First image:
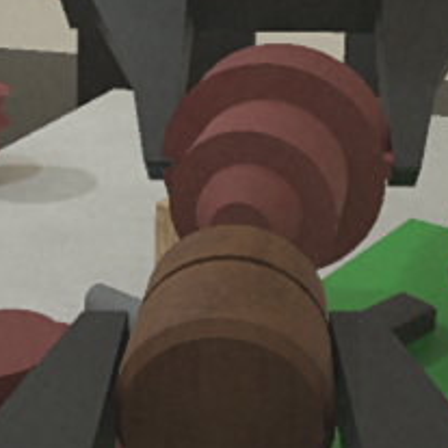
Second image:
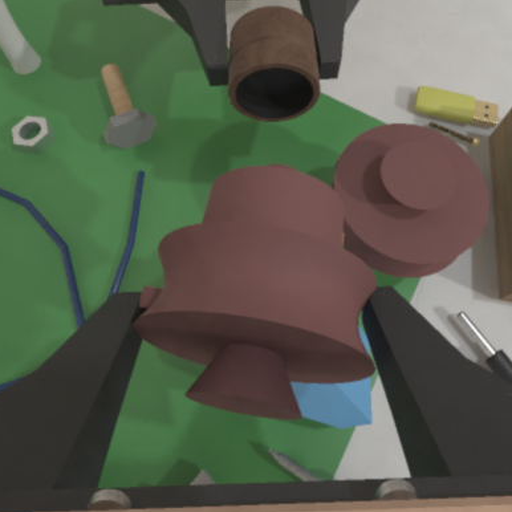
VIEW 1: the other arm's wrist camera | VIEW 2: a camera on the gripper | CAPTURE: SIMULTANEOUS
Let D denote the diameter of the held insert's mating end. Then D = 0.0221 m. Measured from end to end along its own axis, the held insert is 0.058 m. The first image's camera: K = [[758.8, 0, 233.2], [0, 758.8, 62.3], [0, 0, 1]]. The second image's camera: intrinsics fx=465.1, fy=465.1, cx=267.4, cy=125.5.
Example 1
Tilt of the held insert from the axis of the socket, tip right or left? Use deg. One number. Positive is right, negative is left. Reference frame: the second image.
10

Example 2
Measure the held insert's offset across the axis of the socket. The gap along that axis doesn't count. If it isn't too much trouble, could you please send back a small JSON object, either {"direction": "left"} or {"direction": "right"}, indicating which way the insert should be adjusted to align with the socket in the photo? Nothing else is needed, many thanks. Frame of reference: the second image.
{"direction": "left"}

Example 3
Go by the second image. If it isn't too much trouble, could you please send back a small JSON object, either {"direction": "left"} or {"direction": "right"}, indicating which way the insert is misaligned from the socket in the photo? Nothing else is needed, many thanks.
{"direction": "right"}

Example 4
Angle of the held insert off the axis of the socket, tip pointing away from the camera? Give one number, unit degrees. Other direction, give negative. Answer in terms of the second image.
2

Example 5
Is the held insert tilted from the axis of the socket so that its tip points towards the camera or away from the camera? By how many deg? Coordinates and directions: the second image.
2° away

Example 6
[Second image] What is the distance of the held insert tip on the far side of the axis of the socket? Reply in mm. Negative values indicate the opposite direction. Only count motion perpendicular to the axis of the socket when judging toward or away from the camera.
1.8

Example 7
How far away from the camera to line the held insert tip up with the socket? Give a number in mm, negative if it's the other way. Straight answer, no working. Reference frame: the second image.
-1.8
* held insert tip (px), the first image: [240, 231]
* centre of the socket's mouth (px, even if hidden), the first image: [235, 306]
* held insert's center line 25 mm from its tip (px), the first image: [266, 179]
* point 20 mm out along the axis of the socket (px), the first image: [242, 246]
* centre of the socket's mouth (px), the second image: [274, 94]
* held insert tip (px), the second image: [280, 176]
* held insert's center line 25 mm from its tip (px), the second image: [267, 259]
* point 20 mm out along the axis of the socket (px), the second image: [276, 146]
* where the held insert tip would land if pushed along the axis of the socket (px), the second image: [276, 98]
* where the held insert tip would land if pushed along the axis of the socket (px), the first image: [230, 315]

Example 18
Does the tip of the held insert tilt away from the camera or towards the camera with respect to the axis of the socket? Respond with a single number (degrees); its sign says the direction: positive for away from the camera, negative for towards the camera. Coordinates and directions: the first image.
3

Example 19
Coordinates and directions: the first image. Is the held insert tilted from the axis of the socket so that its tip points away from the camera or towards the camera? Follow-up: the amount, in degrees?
3° away
